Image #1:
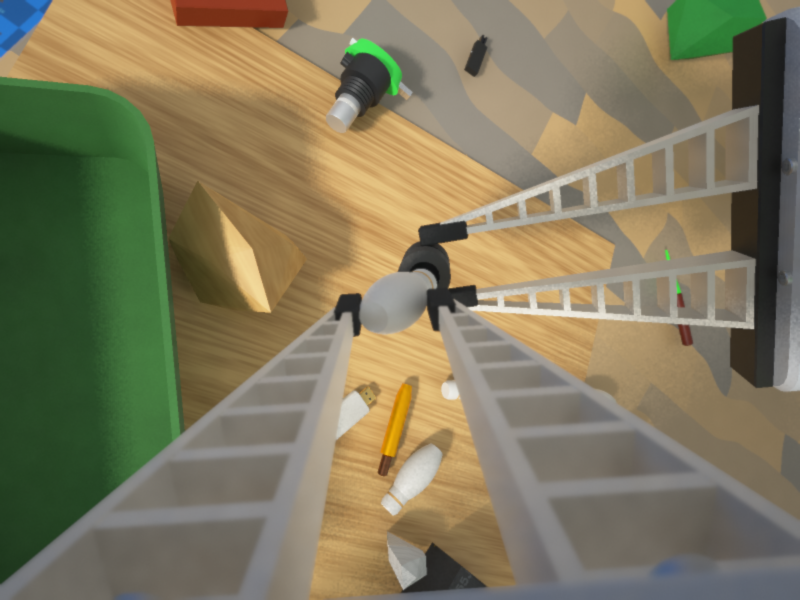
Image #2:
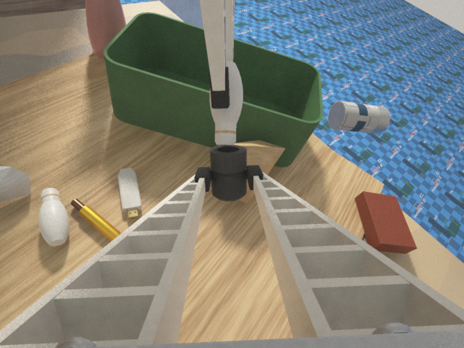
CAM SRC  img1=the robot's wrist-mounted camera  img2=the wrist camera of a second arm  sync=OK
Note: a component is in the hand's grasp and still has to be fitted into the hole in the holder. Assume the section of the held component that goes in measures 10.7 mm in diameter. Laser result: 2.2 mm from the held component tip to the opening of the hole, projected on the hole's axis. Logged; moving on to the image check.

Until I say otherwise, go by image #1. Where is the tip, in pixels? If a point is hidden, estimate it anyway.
(423, 282)

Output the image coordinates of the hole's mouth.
(423, 277)

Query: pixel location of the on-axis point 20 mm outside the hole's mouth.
(421, 291)

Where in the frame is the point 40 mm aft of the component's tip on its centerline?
(374, 316)

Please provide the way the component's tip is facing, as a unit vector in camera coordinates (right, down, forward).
[0.38, -0.26, 0.89]

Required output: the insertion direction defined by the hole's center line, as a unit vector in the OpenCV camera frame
[0.09, -0.28, 0.96]

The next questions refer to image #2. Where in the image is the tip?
(225, 145)

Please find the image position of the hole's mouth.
(228, 149)

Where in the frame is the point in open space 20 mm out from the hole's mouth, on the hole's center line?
(227, 109)

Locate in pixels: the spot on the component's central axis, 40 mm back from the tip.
(226, 65)

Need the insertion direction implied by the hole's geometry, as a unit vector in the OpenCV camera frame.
[0.02, 0.94, 0.35]

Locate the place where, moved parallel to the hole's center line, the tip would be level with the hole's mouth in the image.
(225, 149)

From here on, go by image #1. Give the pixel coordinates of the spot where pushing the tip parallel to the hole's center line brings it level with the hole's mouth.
(424, 281)

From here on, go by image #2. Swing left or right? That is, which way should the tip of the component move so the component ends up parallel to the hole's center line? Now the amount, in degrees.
Right, 3°

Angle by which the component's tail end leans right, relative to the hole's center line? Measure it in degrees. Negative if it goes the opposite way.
3

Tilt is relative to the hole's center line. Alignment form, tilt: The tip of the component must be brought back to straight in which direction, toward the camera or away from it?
The tip must be brought back 17° away from the camera.

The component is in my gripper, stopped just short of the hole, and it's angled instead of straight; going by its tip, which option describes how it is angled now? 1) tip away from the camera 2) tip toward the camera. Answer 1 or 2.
2

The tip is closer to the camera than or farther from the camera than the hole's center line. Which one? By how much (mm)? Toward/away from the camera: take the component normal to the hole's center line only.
Farther, 0.2 mm

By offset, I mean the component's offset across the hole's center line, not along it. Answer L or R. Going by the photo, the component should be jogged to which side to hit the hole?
R

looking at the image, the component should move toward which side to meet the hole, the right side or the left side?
the right side

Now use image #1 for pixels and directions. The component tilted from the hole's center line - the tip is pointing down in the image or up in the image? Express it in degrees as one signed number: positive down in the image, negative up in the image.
-1
